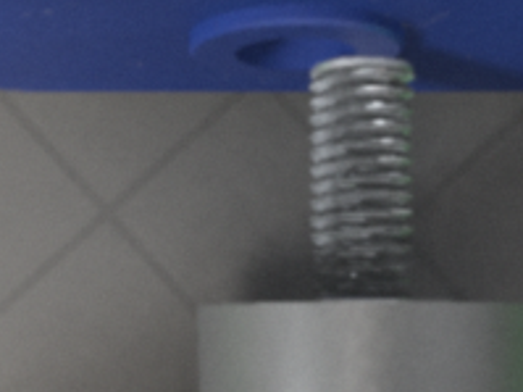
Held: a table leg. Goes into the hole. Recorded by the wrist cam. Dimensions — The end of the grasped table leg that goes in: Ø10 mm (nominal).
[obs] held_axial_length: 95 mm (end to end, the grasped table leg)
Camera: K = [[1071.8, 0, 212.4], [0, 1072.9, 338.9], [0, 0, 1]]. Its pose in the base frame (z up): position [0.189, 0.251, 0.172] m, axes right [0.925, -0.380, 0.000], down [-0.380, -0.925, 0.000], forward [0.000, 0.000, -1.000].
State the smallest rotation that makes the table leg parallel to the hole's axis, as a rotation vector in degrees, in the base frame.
[0, 0, 0]
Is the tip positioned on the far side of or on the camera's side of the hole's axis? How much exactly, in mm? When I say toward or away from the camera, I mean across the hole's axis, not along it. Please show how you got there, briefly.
Tip at (361, 68), hole at (295, 54)
Gap along the axis ≈ 0.2 mm
Pushed straight in, it lands at (361, 66)
Its miss has a component of 14.2 px away from the camera
Scale that way ≈ 2.78 px/mm
Offset = 14.2 / 2.78 = 5.1 mm
So: 5.1 mm to the far side
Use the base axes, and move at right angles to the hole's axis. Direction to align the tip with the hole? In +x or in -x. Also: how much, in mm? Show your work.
Move right ≈ -6.1 mm, along [0.92, -0.38, 0.11]
Move away from the camera ≈ -5.1 mm, along [0.10, -0.04, -0.99]
x: -6.1 × 0.92 + -5.1 × 0.1 = -6.1 mm
So: 6.1 mm -x
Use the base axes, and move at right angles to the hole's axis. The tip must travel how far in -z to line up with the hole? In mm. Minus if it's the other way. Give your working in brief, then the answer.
Move right ≈ -6.1 mm, along [0.92, -0.38, 0.11]
Move away from the camera ≈ -5.1 mm, along [0.10, -0.04, -0.99]
z: -6.1 × 0.11 + -5.1 × -0.99 = 4.4 mm
So: -4.4
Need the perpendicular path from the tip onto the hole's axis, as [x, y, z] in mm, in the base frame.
[-6.1, 2.5, 4.4]
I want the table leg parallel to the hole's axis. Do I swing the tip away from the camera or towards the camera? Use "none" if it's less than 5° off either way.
none
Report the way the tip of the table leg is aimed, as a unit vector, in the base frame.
[0.38, 0.93, 0.00]
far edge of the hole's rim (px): (297, 69)
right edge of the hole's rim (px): (356, 52)
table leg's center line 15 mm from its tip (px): (361, 226)
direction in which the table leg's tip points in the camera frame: [0.00, -1.00, 0.00]
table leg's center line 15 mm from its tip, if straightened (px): (361, 226)
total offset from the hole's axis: 7.9 mm
